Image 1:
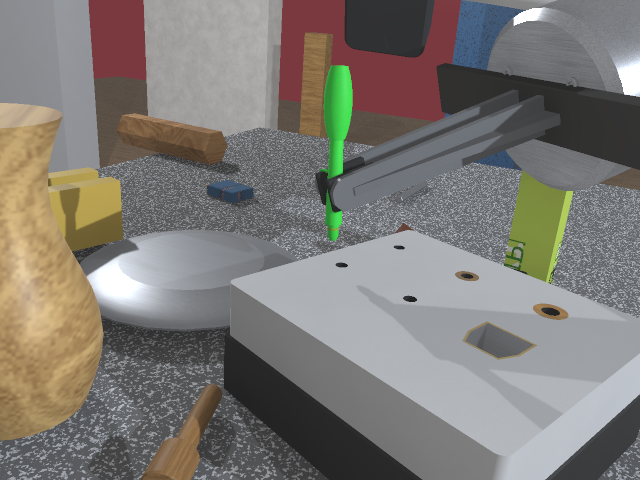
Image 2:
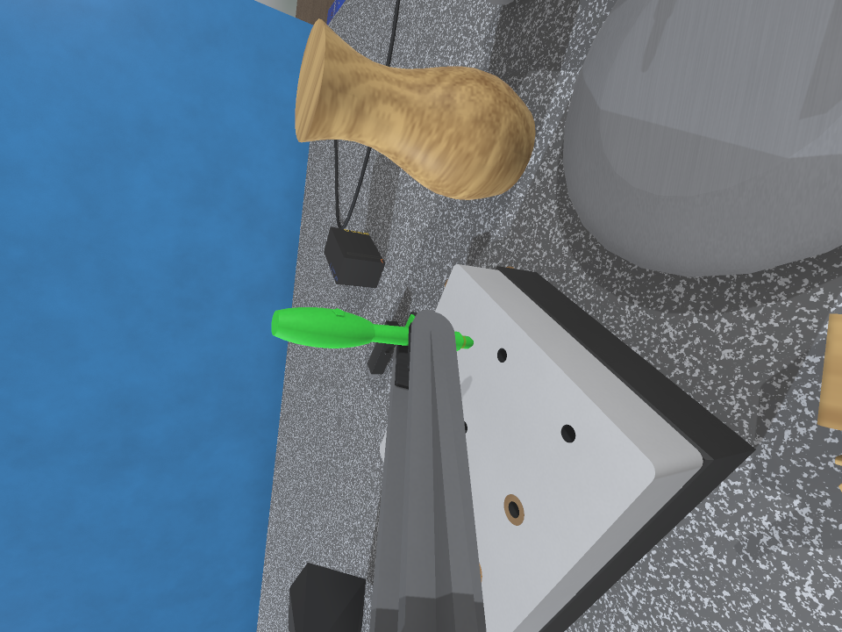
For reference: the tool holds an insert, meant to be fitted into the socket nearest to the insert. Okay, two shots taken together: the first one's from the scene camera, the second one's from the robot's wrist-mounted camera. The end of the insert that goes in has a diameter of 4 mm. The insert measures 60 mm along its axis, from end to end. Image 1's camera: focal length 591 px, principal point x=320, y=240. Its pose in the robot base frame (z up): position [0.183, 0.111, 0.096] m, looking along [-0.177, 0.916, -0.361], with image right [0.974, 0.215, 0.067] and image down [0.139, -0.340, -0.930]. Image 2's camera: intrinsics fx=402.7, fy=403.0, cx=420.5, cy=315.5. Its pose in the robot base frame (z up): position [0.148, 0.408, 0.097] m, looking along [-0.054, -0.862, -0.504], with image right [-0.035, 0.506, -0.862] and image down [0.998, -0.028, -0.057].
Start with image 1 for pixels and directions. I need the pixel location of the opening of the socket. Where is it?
x=341, y=265
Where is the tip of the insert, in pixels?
x=332, y=239
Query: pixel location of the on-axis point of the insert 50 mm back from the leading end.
x=338, y=97
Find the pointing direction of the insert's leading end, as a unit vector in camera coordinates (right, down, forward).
[-0.03, 0.96, 0.27]
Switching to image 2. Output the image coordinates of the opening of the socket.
x=501, y=355
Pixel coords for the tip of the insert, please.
x=471, y=342
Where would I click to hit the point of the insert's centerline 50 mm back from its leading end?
x=317, y=327
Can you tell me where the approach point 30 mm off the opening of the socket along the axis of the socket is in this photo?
x=421, y=354
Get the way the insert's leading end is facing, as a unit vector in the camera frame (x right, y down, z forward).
[0.81, 0.11, 0.57]
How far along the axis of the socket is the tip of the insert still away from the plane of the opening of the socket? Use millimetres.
10 mm
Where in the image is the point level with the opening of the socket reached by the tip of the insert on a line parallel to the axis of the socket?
x=496, y=343
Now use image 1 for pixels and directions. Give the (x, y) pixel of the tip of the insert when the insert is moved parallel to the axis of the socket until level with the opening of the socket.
x=330, y=266
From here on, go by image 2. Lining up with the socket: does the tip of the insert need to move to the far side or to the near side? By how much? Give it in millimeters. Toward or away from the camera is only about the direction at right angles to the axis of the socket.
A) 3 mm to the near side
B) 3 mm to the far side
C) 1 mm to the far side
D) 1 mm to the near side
A
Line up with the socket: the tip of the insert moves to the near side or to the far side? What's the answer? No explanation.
Near side
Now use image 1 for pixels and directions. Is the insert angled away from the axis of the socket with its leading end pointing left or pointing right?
Right
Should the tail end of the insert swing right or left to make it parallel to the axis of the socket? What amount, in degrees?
Right, 2.3°
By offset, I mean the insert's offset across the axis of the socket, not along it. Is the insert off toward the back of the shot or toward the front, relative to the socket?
Toward the front
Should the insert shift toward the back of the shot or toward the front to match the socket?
Toward the back
